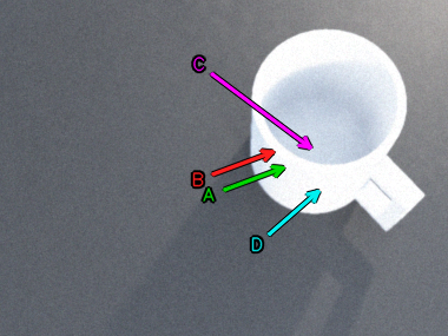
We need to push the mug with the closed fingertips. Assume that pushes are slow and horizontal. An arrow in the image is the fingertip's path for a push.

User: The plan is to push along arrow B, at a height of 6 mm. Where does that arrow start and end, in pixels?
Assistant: From [213, 174] to [272, 152]

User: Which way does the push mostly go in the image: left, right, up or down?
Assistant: right

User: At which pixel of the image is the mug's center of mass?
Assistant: [326, 140]

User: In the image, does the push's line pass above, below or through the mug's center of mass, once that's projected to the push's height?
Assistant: Above it

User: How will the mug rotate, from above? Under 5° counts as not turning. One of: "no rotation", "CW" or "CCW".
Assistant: CW
